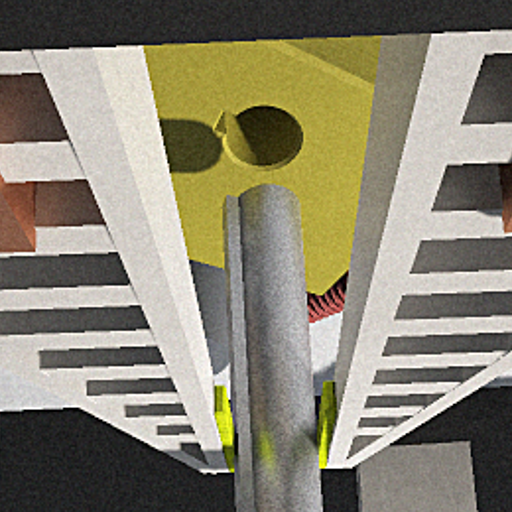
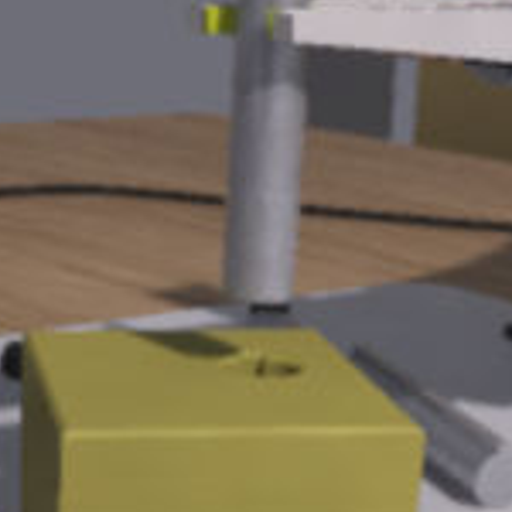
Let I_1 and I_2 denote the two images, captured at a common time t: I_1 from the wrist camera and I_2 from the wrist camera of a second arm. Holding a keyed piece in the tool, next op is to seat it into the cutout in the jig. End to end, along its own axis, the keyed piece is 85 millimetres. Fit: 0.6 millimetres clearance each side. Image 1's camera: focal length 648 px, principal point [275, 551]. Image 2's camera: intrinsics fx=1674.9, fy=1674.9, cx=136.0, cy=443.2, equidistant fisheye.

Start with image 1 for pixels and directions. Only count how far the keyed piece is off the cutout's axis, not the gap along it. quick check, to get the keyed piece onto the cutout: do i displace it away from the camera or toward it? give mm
toward the camera, 2.0 mm
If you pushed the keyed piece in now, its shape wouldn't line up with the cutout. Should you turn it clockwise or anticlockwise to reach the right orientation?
Turn it clockwise.
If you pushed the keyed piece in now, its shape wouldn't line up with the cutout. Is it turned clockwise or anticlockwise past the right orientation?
It's turned anticlockwise past it.
